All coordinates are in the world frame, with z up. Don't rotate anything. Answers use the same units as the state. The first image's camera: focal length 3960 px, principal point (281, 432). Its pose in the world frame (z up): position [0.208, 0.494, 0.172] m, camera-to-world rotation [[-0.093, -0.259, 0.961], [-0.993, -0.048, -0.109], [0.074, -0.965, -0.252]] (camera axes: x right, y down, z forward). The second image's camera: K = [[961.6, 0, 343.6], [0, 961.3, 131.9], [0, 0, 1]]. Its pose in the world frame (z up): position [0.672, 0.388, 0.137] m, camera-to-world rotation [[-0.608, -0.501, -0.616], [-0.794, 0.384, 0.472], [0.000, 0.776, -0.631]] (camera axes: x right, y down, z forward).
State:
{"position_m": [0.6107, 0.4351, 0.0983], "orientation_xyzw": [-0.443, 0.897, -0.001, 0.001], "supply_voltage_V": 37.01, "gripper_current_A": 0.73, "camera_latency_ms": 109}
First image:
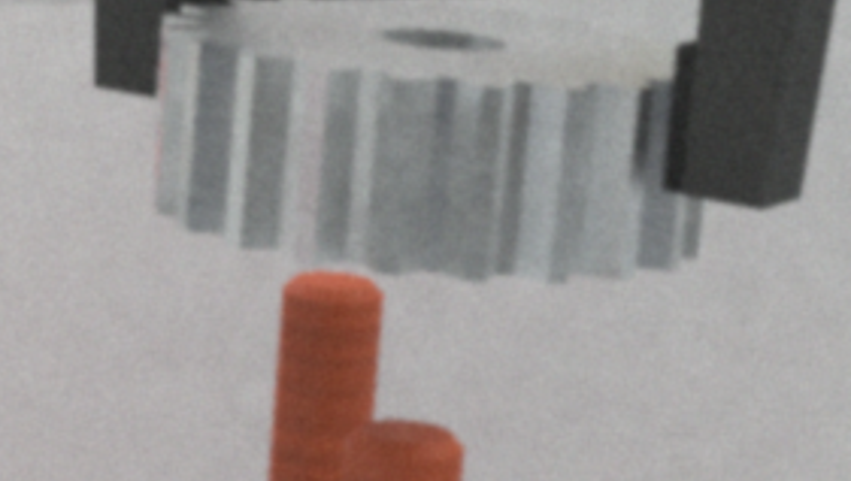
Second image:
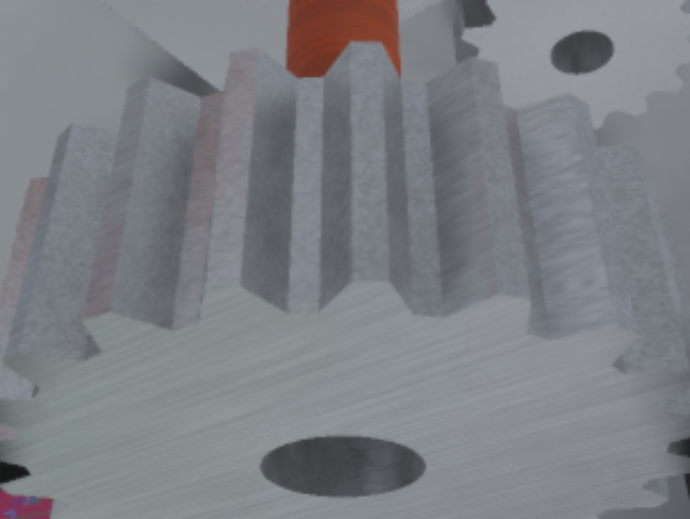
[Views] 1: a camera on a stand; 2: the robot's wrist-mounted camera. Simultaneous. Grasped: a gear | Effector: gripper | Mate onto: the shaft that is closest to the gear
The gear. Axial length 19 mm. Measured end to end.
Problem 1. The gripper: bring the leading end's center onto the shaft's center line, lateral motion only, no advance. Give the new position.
[0.6105, 0.4352, 0.0983]
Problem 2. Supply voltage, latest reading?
37.01 V
